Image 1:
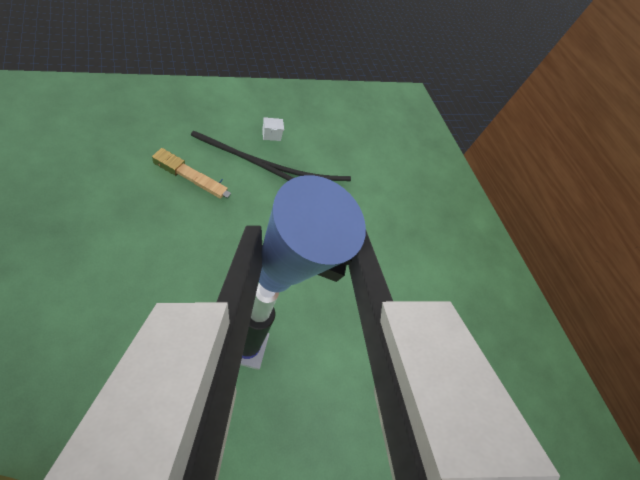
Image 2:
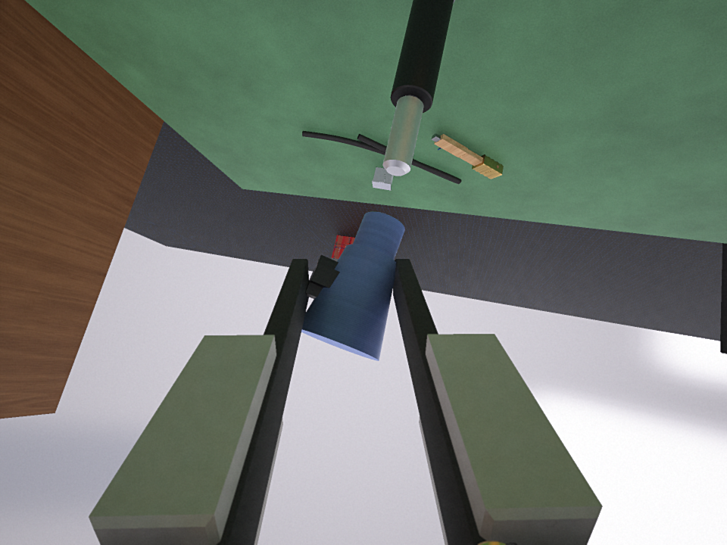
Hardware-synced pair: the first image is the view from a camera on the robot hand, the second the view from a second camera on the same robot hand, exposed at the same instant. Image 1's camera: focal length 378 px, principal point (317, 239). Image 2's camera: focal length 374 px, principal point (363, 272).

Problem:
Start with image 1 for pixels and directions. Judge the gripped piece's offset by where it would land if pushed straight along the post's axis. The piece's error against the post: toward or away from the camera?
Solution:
Toward

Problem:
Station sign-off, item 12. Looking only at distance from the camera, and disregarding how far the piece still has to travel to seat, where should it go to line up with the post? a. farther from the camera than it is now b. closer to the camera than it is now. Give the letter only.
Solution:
a

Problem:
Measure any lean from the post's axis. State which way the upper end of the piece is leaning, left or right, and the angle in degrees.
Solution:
Right, 9 degrees

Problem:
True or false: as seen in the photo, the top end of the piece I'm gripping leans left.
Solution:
False
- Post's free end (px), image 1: (267, 290)
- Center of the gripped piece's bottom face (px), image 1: (274, 273)
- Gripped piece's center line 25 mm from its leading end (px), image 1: (293, 251)
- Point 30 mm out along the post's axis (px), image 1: (277, 264)
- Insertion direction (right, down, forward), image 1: [-0.25, 0.49, 0.83]
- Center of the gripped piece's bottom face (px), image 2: (384, 222)
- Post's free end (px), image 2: (395, 171)
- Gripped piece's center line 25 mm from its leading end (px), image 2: (363, 276)
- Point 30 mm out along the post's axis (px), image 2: (381, 235)
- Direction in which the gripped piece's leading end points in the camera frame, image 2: [0.35, -0.90, 0.25]
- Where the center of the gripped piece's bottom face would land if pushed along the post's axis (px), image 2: (396, 168)
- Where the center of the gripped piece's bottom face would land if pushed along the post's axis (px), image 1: (267, 294)
